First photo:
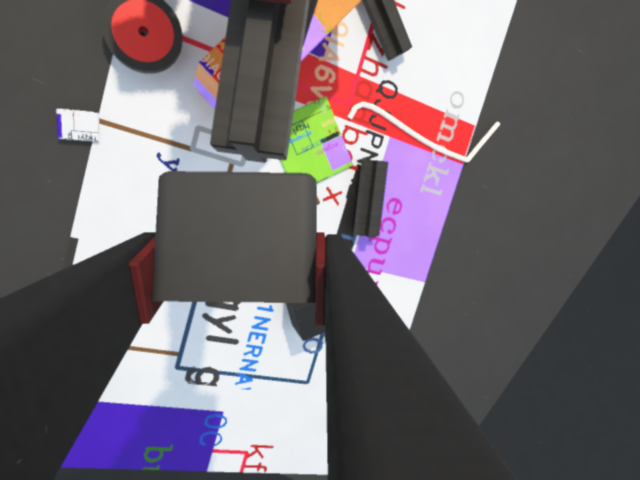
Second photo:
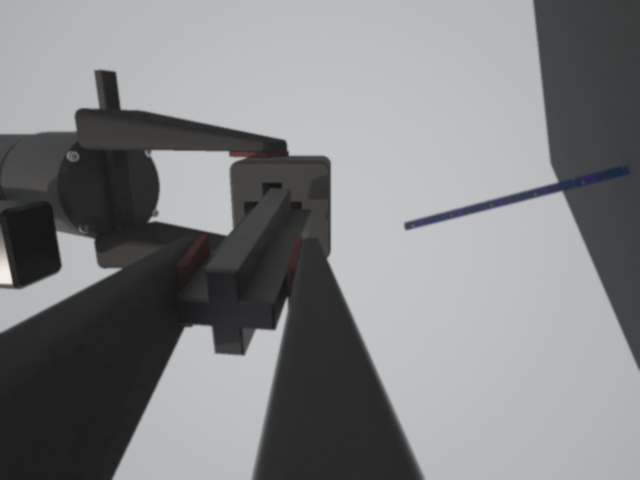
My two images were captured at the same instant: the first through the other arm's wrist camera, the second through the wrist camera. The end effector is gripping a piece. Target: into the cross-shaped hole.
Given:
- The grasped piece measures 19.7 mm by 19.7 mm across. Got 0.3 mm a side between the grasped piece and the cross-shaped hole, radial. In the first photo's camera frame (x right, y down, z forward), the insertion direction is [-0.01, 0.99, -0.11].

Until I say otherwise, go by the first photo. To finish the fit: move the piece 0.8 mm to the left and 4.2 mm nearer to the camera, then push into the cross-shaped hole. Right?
Not yet. Swing the piece's back end 6.2° to the left and 5.7° further from the camera, pivoting on its tip. Then make that move, and guide it straight in.
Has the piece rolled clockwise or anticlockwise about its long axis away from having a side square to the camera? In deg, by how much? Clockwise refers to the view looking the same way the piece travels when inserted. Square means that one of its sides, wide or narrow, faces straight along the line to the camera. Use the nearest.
Clockwise, 12.9°
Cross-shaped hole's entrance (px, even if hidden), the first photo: (245, 186)
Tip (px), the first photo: (249, 153)
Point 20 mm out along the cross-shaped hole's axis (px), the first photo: (247, 111)
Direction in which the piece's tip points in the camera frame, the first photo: [-0.14, 0.99, -0.03]
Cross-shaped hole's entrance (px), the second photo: (273, 211)
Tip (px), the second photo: (281, 217)
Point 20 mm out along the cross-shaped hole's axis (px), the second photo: (263, 224)
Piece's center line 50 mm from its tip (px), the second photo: (237, 293)
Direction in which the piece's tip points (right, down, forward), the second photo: [0.10, -0.38, 0.92]
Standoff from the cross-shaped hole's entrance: 10.0 mm
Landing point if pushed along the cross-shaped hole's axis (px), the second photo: (285, 211)
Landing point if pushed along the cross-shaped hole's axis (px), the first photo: (248, 190)
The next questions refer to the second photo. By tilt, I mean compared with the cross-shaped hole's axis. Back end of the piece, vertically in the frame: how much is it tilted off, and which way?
7.2°, down
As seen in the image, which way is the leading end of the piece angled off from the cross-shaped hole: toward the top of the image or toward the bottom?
top
